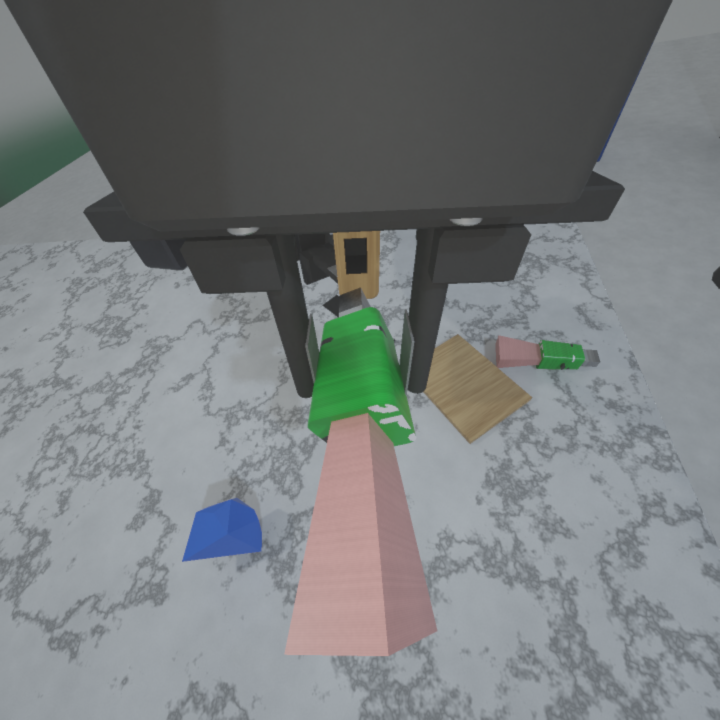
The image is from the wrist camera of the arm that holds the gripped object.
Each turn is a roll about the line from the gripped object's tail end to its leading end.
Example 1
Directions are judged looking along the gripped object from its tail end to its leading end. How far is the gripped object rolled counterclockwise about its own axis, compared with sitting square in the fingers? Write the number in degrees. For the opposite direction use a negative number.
21
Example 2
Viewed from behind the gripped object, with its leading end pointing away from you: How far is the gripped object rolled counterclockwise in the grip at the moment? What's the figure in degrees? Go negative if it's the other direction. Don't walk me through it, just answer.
21
